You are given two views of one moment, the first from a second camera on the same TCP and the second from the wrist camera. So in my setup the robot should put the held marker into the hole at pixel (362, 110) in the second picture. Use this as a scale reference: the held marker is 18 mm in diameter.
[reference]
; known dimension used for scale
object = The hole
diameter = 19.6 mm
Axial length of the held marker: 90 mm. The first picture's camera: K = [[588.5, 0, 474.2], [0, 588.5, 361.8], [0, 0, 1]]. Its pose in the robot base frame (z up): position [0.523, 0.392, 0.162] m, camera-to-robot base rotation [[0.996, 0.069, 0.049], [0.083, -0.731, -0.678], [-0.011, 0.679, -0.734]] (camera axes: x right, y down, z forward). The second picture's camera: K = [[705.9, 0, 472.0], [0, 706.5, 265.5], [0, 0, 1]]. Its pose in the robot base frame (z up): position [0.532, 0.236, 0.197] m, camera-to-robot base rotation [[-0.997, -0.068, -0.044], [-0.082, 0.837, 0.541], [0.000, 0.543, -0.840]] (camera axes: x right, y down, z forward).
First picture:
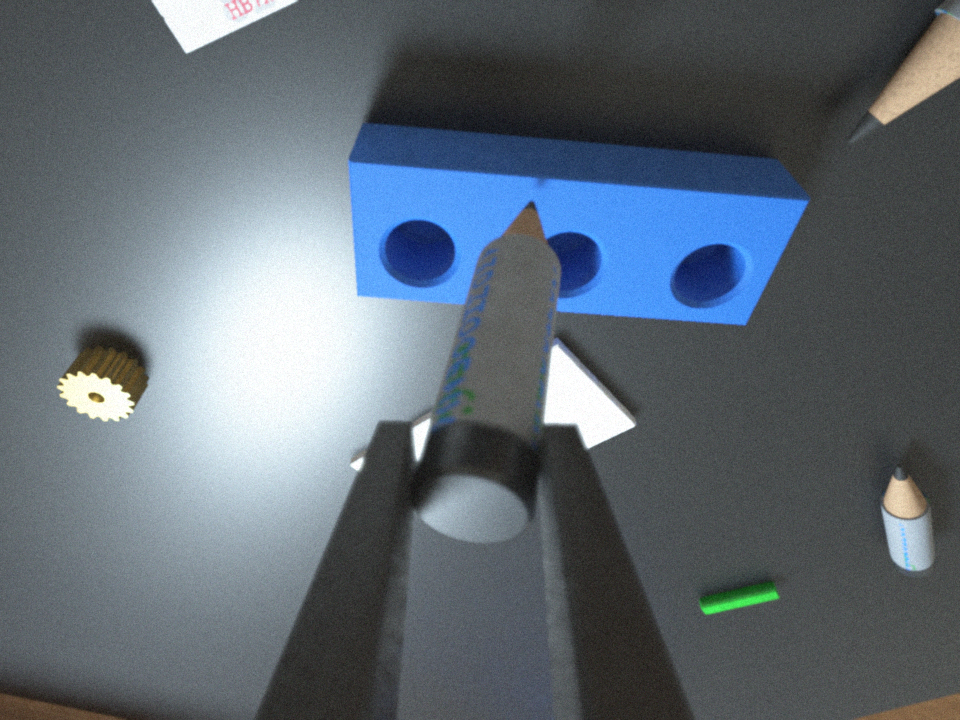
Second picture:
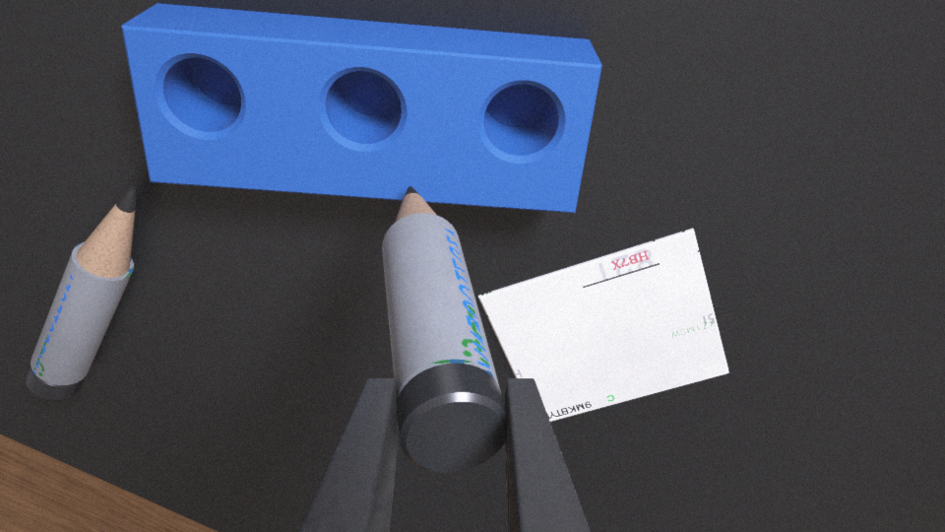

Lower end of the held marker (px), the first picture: (531, 203)

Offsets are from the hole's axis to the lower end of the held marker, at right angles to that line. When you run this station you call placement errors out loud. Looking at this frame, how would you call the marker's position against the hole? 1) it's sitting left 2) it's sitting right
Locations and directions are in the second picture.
2

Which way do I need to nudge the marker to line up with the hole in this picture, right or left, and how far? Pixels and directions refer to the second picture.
Left, 16.9 mm
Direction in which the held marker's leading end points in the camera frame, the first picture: [0.17, -0.67, 0.72]

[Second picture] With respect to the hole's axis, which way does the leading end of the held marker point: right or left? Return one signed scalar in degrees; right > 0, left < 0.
-8

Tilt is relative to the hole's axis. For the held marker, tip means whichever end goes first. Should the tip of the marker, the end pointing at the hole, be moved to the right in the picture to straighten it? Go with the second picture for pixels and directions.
Yes

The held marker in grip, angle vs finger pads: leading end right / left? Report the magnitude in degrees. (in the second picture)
Left, 9°
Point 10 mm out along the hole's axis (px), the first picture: (571, 286)
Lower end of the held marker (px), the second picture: (410, 189)

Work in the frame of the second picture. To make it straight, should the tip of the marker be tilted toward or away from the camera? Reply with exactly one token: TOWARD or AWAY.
TOWARD

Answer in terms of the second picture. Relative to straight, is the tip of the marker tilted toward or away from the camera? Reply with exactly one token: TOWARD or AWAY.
AWAY
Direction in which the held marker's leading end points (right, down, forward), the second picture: [-0.15, -0.54, 0.83]
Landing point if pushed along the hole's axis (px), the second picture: (411, 183)

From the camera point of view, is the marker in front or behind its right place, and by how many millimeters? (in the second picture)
Behind, 16.4 mm

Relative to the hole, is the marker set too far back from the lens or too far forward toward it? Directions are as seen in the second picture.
Too far back from the lens, 16.4 mm.
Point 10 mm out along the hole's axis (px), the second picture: (357, 125)
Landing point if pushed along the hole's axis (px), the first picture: (530, 197)
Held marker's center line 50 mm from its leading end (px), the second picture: (429, 296)
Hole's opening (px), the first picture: (567, 265)
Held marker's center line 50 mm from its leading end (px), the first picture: (506, 330)
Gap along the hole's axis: 3.6 mm
